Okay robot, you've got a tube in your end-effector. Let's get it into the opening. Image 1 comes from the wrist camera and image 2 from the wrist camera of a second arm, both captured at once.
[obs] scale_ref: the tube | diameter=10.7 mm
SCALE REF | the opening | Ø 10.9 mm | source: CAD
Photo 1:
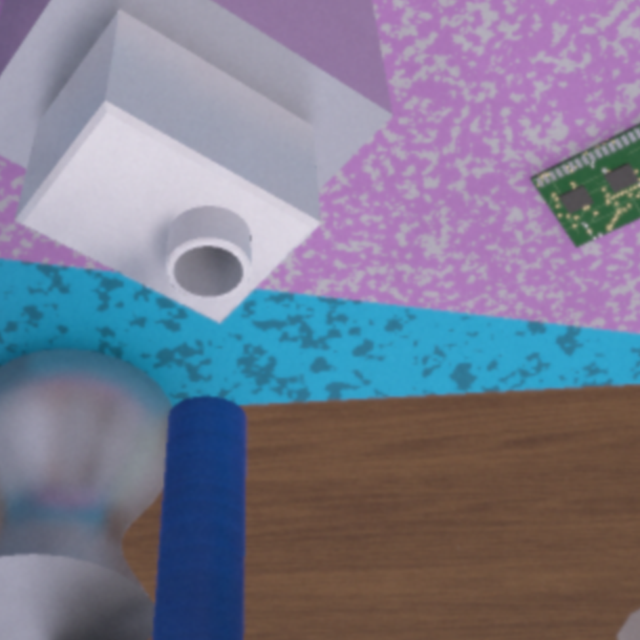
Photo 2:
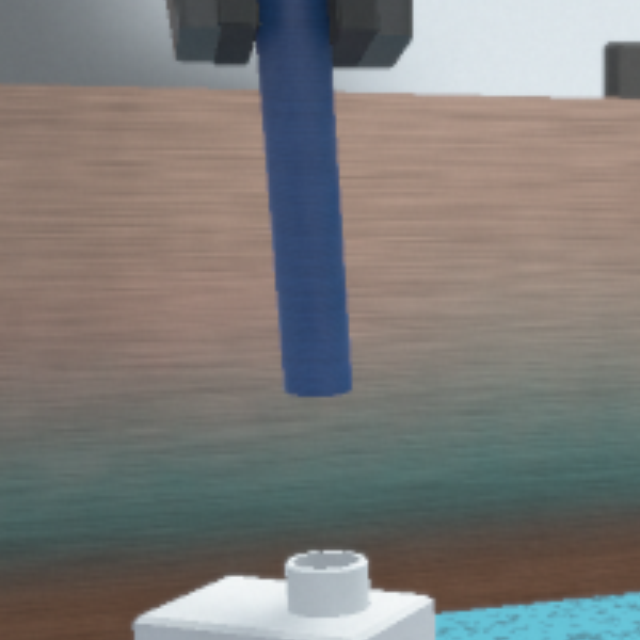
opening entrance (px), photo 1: [208, 271]

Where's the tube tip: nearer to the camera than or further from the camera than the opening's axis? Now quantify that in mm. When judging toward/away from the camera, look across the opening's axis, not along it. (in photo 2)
0.6 mm nearer

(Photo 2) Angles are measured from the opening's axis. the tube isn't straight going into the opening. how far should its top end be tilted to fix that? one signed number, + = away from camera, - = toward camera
+5°

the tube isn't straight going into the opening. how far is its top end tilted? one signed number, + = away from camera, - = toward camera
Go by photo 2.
-5°
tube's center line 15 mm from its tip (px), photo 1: [203, 517]
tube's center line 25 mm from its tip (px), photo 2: [307, 229]
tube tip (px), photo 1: [207, 418]
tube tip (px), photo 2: [318, 388]
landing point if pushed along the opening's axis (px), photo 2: [329, 561]
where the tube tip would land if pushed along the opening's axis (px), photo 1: [211, 275]
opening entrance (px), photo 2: [326, 560]
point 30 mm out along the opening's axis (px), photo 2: [314, 379]
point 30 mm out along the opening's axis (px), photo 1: [203, 423]

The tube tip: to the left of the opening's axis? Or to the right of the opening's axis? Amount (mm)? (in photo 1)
0.5 mm right
